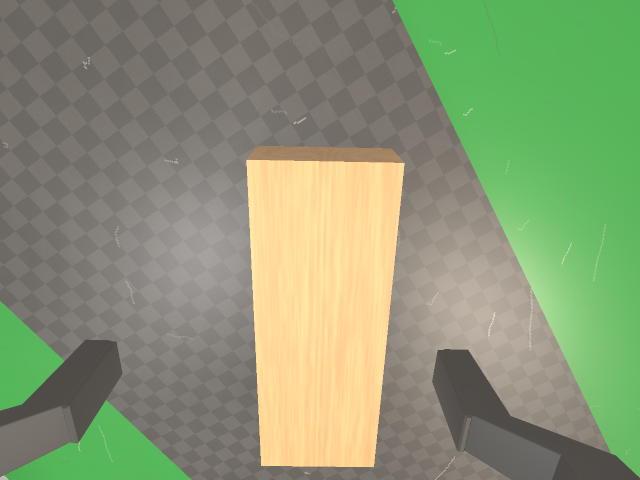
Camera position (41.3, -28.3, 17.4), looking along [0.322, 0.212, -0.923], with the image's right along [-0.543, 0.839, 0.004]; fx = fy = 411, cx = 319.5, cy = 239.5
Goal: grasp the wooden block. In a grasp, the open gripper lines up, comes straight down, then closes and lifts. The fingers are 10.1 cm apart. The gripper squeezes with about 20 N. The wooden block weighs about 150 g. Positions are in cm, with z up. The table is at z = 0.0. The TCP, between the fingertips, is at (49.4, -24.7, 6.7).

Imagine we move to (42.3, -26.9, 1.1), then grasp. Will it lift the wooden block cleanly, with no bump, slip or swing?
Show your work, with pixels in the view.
Open fingertips: (202, 108) and (466, 118)
Their height above the table: 1.1 cm
Way in: clear.
Between the pads: nothing. They close 0.8 cm to the side of it.
Answer: No

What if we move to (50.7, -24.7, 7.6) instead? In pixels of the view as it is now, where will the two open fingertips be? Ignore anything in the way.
(91, 404) and (413, 411)

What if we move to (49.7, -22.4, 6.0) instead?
(185, 380) and (471, 387)

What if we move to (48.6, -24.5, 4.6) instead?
(160, 307) and (436, 315)

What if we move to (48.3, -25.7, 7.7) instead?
(87, 340) and (439, 349)

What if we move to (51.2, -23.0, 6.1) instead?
(154, 402) and (435, 409)

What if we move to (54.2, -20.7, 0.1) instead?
(211, 370) and (402, 375)

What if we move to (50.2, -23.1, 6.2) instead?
(159, 384) and (449, 391)
